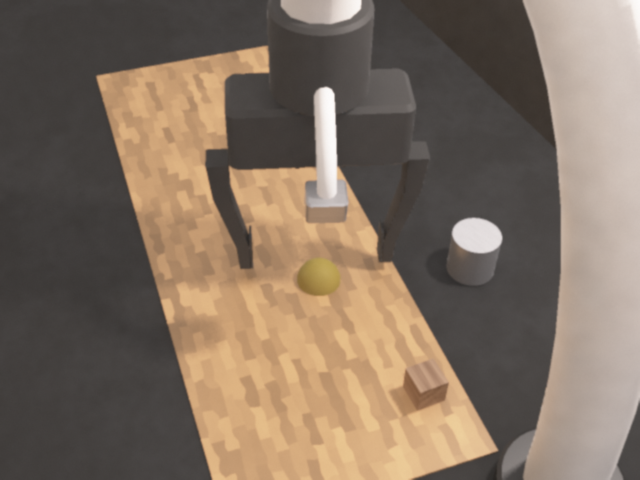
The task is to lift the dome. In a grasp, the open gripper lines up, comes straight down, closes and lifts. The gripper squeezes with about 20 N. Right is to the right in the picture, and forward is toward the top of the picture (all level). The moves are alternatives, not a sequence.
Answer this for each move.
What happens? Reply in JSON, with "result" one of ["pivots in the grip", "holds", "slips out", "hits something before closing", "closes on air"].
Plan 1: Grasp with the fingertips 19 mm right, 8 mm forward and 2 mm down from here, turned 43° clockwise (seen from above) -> {"result": "closes on air"}
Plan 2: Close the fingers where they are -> {"result": "slips out"}
